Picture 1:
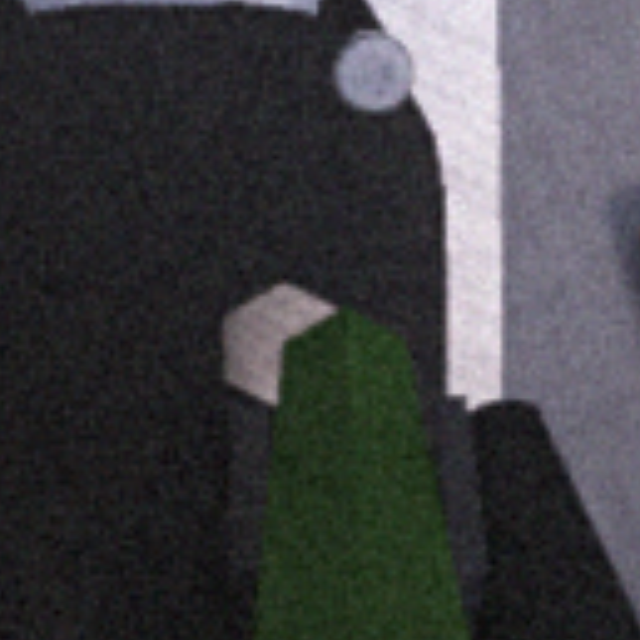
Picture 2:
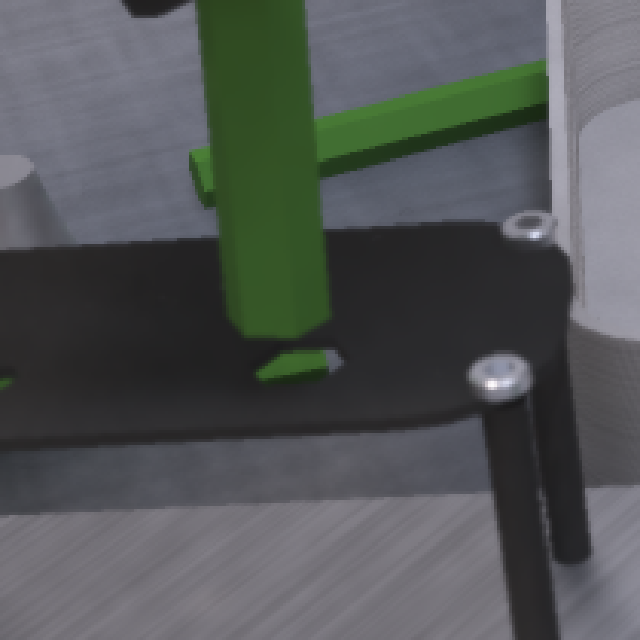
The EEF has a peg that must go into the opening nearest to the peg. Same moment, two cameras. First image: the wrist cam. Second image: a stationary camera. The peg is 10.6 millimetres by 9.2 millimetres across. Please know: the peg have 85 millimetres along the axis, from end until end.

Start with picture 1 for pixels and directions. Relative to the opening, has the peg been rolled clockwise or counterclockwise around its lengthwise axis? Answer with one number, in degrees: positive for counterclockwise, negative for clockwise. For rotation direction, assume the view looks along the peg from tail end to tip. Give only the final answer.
0

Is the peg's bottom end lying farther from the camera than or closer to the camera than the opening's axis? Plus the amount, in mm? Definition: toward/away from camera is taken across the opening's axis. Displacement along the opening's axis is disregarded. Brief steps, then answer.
Picture 1: tip at (344, 374), opening at (285, 349)
Picture 2: tip at (278, 317), opening at (299, 360)
Let g be the gap along the axis, d the offset away from picture 1's camera, and s the offset to the right in picture 1
s ≈ 4.1 mm
In picture 1 it looks 2.4 mm out along the axis: 0.26 g + 0.96 d - 0.04 s = 2.4
In picture 2 it looks 4.7 mm out along the axis: 0.88 g + 0.06 d - 0.47 s = 4.7
Solving: g = 7.5 mm, d = 0.6 mm
Answer: farther, 0.6 mm

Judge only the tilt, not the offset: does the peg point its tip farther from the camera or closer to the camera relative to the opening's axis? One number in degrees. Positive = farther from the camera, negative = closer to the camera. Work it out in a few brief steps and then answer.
If it were straight, the peg would be seen about 16° from end-on
It's seen about 11° from end-on
Its tail end leans 16 - 11 = 5° closer to the camera, so its tip points farther from the camera
Answer: 5

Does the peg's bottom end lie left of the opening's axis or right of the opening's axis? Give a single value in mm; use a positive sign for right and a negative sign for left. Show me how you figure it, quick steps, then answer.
Tip at (344, 374), opening at (285, 349)
Gap along the axis ≈ 7.5 mm
Pushed straight in, it lands at (339, 349)
Its miss has a component of 53.1 px right
Scale that way ≈ 12.83 px/mm
Offset = 53.1 / 12.83 = 4.1 mm
Answer: 4.1

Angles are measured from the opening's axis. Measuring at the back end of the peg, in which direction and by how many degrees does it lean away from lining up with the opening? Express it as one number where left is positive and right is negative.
+2°

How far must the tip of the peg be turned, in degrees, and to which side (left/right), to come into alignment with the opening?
2 degrees, left
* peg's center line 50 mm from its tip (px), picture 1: (354, 551)
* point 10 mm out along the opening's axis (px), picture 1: (289, 384)
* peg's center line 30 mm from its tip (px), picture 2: (252, 34)
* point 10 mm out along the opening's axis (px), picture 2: (283, 275)
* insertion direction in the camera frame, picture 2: [0.11, 0.84, 0.54]
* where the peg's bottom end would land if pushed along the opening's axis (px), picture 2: (291, 381)

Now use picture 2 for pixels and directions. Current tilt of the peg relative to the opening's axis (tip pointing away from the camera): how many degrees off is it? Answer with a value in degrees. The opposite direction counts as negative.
-1

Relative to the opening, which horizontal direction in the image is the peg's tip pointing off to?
Left
